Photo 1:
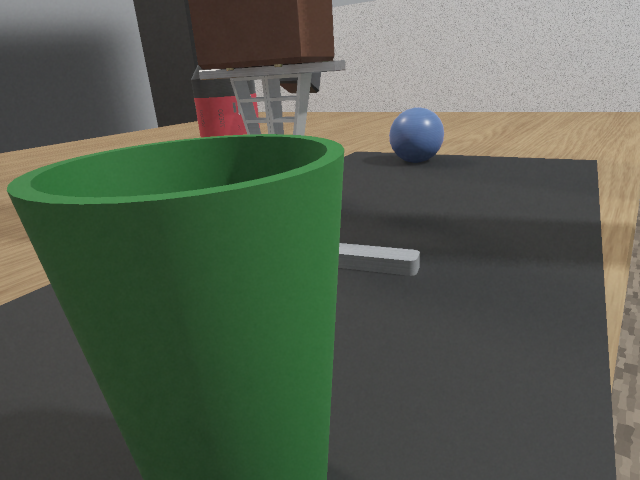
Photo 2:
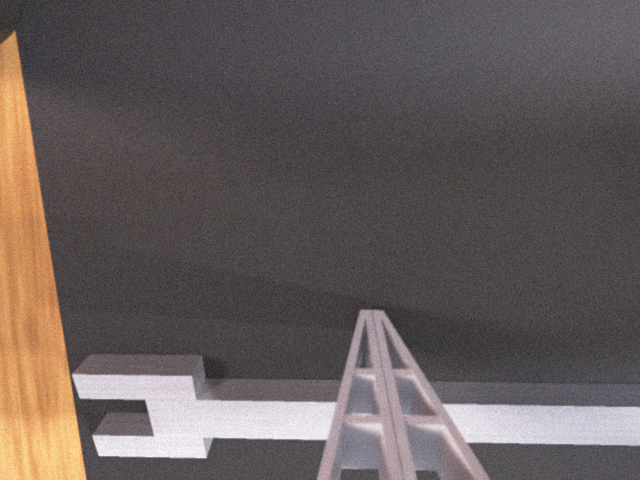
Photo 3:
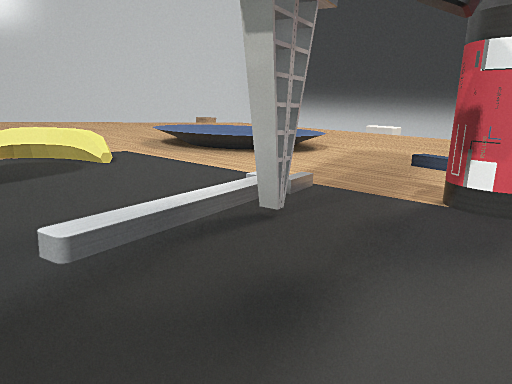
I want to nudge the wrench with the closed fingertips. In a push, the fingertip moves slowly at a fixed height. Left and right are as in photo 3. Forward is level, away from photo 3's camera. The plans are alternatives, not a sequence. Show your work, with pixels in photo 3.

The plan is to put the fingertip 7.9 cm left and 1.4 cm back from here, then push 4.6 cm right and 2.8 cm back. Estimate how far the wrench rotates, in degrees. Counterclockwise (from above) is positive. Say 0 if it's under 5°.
Center of mass: (224, 196)
Path: (116, 207) to (200, 227)
Looking along the push, its line passes 5.6 cm right of the center of mass.
Pushing on the right turns it counterclockwise.
Answer: 22

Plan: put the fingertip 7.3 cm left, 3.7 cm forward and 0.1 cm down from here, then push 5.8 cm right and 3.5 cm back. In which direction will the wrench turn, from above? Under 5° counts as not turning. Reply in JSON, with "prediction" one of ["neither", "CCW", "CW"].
Center of mass: (224, 196)
Path: (154, 188) to (244, 205)
Looking along the push, its line passes 0.9 cm right of the center of mass.
Pushing on the right turns it counterclockwise.
Answer: {"prediction": "CCW"}
